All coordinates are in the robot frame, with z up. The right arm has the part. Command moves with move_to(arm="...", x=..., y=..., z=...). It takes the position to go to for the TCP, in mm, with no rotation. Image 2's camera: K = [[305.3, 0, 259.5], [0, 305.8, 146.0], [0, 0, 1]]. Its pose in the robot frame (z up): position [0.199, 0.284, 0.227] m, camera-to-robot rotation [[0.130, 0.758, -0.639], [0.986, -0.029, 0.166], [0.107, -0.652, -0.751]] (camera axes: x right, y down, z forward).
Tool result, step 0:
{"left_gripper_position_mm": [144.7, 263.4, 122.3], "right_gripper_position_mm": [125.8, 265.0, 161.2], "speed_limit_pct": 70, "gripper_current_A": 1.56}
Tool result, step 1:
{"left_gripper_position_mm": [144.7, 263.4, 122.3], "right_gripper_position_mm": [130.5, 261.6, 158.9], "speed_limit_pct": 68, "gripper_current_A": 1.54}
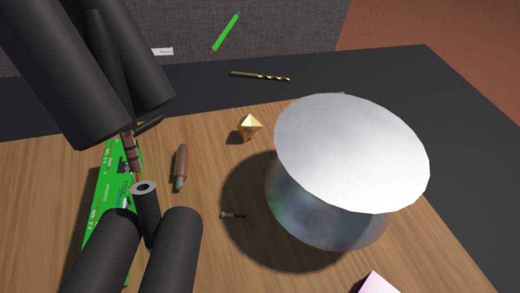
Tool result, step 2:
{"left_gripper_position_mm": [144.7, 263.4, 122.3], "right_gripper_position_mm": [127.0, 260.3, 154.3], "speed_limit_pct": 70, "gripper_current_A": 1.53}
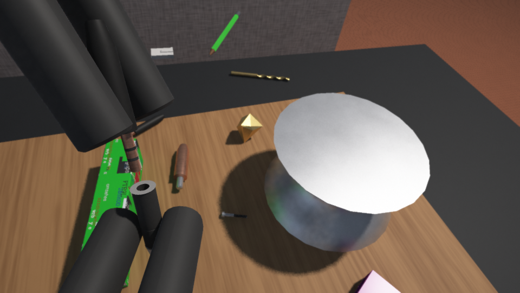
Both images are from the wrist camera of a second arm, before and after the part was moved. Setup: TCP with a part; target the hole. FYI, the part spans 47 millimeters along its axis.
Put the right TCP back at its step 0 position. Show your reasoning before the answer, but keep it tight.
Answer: Now at [127.0, 260.3, 154.3]
Move by [-1.2, 4.7, 6.9]
x: 127.0 - 1.2 = 125.8
y: 260.3 + 4.7 = 265.0
z: 154.3 + 6.9 = 161.2
So: move_to(arm="right", x=125.8, y=265.0, z=161.2)
